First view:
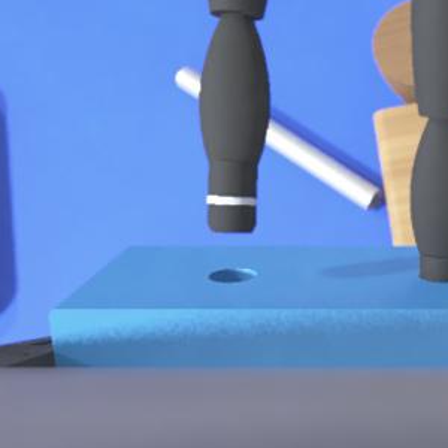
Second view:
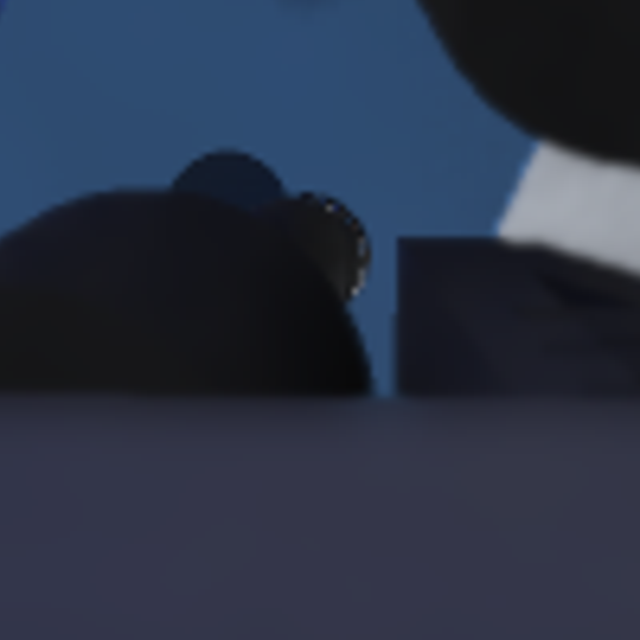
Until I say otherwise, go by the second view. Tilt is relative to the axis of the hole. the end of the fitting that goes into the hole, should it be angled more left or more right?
left
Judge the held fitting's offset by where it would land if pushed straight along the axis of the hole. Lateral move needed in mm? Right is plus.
-3.7 mm
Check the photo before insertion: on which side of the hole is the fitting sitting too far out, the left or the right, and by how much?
The right, 3.7 mm
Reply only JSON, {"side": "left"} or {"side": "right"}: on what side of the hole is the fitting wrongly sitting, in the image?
{"side": "right"}
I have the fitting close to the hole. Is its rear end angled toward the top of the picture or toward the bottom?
Top
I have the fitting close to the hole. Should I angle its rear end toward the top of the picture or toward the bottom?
Bottom
